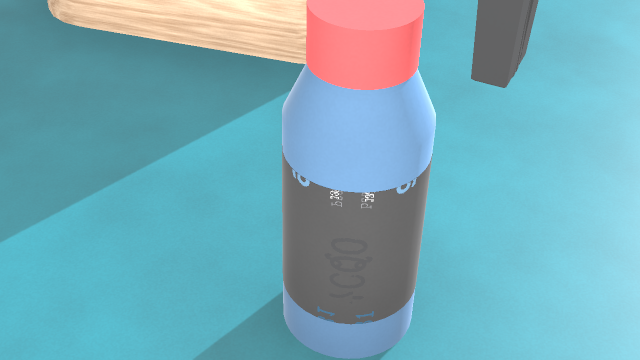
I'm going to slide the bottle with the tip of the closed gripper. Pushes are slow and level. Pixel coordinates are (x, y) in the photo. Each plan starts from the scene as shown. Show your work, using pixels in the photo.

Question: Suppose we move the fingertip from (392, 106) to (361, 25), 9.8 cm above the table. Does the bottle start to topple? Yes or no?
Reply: Center of mass: (354, 192)
The push is 9.8 cm up, and the edge of the base is 2.0 cm past the center of mass.
Tipping takes table friction over about 0.2, and most tables have more.
Answer: Yes

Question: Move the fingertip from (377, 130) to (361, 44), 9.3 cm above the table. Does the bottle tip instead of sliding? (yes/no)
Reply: Center of mass: (354, 192)
The push is 9.3 cm up, and the edge of the base is 2.0 cm past the center of mass.
Tipping takes table friction over about 0.2, and most tables have more.
Answer: yes
